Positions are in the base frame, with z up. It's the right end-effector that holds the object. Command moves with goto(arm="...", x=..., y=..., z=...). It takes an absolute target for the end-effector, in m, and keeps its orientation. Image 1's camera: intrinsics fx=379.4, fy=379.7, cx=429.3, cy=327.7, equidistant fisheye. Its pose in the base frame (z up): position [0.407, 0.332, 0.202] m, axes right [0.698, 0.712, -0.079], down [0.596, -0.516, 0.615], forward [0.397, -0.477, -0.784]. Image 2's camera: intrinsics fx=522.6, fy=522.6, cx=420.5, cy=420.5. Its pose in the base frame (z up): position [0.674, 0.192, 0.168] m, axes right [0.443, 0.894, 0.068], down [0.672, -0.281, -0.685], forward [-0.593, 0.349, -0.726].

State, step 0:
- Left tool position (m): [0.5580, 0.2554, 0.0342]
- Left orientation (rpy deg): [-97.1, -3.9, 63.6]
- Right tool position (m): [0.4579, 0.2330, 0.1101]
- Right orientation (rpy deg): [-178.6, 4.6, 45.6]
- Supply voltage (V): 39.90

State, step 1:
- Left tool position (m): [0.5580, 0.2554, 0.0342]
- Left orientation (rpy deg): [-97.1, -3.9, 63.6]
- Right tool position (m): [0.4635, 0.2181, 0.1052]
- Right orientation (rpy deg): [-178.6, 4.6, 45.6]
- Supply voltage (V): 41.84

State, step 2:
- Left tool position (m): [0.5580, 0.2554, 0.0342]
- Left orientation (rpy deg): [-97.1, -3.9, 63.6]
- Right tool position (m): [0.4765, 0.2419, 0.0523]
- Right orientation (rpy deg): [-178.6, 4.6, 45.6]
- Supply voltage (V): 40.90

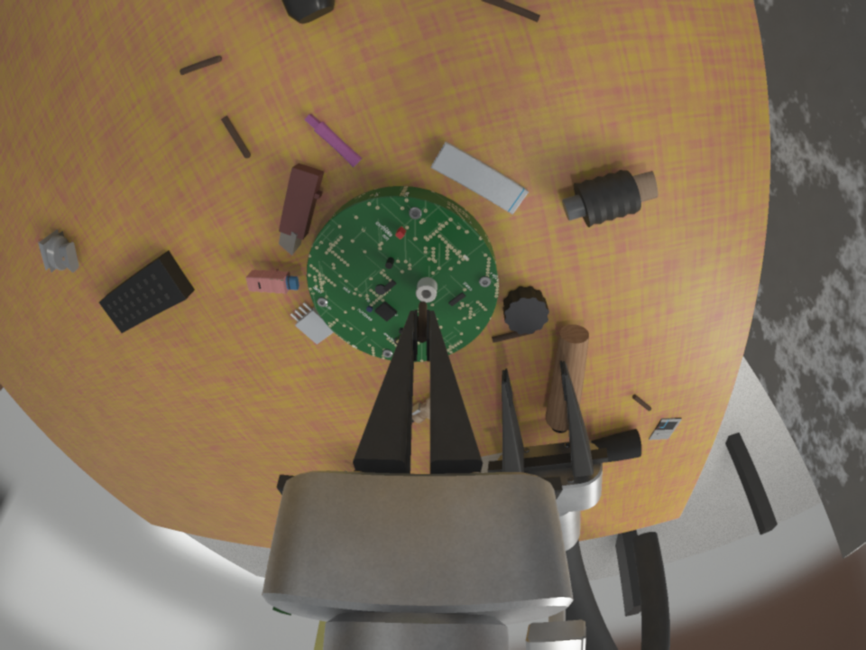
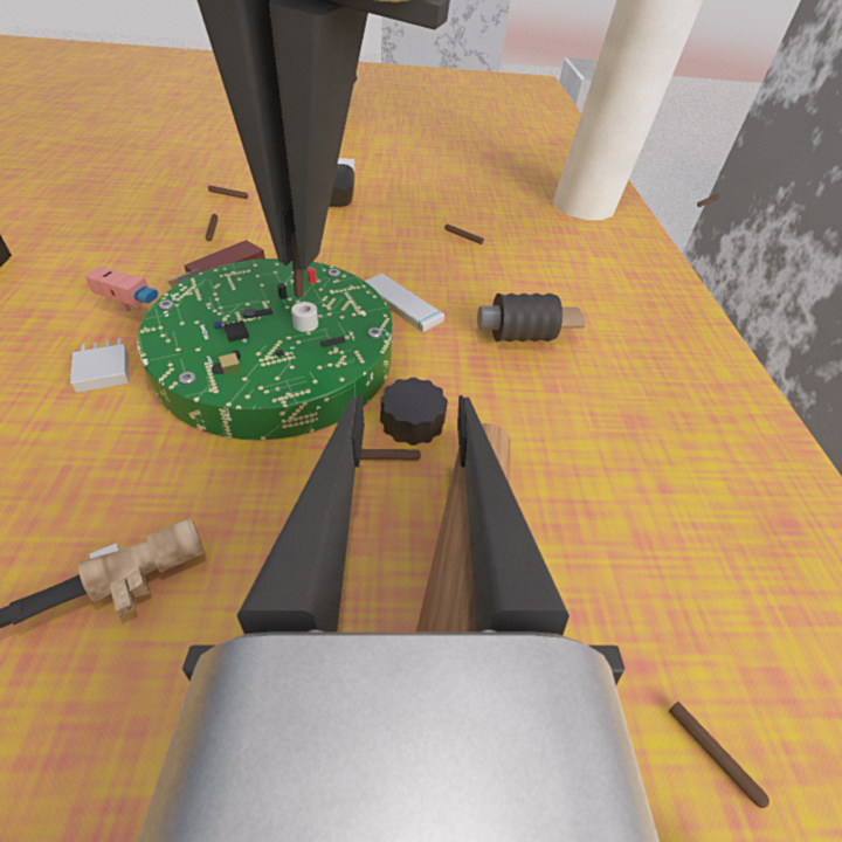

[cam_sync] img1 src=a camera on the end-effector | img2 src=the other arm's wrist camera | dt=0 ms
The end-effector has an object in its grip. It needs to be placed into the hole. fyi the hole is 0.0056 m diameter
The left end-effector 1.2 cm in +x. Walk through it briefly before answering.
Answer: Now at [0.5580, 0.2554, 0.0342]
Move by [0.0120, 0.0000, 0.0000]
x: 0.5580 + 0.0120 = 0.5700
y: 0.2554 + 0.0000 = 0.2554
z: 0.0342 + 0.0000 = 0.0342
Answer: goto(arm="left", x=0.5700, y=0.2554, z=0.0342)
